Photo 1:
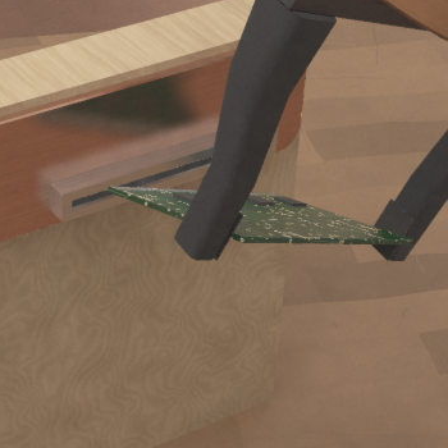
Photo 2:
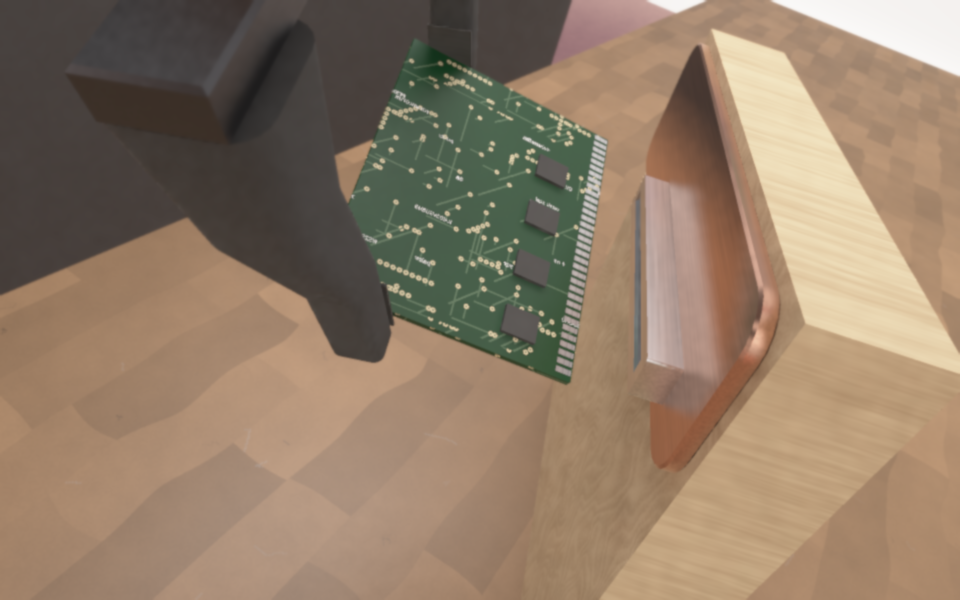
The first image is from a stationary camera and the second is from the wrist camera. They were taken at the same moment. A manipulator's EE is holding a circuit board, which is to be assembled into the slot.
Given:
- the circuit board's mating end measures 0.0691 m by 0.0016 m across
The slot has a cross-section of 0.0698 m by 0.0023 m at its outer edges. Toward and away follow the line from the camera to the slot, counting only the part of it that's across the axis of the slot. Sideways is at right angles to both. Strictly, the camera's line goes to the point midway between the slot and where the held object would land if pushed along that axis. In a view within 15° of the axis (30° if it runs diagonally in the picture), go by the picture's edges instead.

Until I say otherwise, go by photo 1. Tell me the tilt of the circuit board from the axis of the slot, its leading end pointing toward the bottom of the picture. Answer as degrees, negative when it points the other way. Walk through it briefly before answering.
Leading end at (194, 192)
50 mm back along its center line: (319, 236)
If it were straight, that would be at (297, 281)
The difference has a component of 48.7 px toward the top of the picture
At about 3.67 px/mm, that's 48.7 / 3.67 = 13.3 mm
Its tail end leans asin(13.3 / 50) = 15° that way, so its leading end points toward the bottom of the picture
Final answer: 15
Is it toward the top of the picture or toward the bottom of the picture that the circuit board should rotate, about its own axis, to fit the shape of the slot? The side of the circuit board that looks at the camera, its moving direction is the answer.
Down
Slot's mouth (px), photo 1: (173, 173)
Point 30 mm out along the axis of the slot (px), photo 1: (230, 223)
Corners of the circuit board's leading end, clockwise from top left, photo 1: (111, 186), (272, 193), (271, 198), (110, 191)
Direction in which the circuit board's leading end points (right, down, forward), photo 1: [-0.60, -0.22, 0.77]
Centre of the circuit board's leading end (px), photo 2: (590, 249)
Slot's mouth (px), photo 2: (637, 265)
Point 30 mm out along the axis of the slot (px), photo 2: (515, 224)
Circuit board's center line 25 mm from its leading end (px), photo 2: (494, 205)
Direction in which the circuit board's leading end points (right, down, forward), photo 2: [0.89, 0.37, 0.27]
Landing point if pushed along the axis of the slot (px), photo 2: (637, 265)
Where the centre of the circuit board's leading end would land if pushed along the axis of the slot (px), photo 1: (173, 173)
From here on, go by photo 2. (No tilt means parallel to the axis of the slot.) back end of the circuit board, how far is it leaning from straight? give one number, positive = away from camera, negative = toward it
-15°
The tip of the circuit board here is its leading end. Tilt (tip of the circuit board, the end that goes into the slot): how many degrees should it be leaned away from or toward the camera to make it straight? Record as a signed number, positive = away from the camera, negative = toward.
-15°
